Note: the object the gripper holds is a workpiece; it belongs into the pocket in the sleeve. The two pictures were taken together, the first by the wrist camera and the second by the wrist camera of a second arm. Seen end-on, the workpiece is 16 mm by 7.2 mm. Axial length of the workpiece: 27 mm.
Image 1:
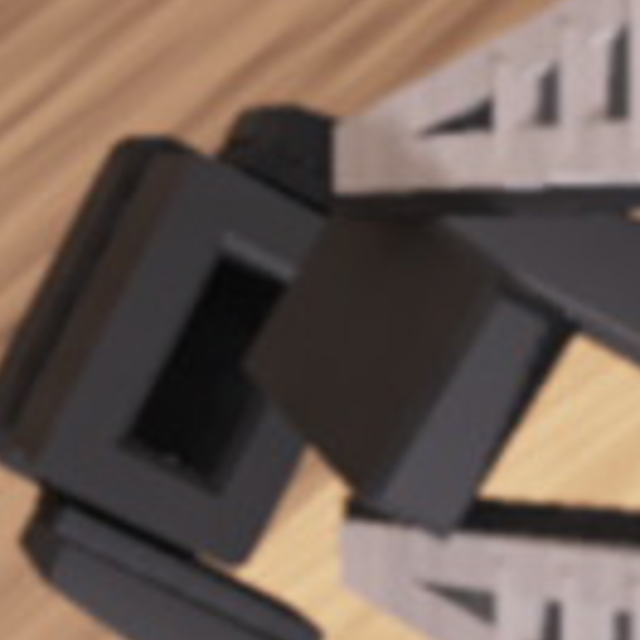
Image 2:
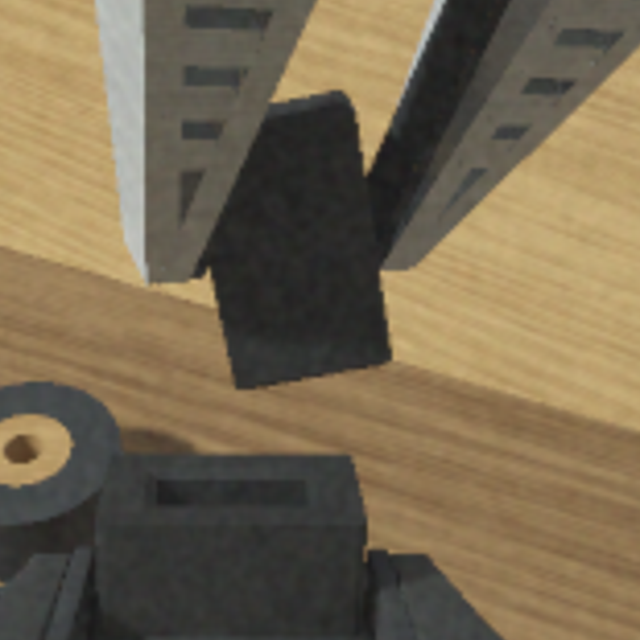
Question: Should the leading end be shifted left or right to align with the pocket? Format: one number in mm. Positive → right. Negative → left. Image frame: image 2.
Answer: -8.4
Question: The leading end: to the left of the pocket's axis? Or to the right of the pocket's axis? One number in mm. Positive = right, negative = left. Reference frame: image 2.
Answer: 8.4
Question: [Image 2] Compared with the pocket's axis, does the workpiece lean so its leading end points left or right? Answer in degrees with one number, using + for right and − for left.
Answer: 10.9
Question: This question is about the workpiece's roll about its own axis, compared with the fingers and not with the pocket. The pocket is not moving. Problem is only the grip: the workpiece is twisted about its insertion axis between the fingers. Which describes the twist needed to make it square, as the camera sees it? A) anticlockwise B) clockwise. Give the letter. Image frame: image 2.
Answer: A
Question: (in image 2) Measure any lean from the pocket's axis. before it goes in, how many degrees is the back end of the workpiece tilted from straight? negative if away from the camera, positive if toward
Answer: +7.3°
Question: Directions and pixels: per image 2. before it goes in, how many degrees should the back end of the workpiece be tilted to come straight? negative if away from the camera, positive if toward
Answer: -7.3°
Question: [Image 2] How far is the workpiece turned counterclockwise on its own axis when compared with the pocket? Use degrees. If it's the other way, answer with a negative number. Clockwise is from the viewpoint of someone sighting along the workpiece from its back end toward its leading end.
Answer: 0.5
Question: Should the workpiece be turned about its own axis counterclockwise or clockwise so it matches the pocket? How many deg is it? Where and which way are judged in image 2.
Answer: Clockwise, 0.5°
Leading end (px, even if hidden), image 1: (335, 286)
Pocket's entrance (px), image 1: (221, 365)
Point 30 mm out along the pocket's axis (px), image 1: (344, 414)
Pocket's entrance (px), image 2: (231, 486)
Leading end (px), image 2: (312, 366)
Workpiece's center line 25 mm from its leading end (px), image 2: (268, 130)
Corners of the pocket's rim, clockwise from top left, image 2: (156, 471), (306, 471), (310, 502), (151, 502)
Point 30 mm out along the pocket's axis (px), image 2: (231, 211)
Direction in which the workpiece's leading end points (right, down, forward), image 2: [0.19, 0.86, 0.47]
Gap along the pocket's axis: 14.0 mm
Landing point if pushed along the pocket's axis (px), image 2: (309, 489)
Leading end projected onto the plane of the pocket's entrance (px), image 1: (278, 273)
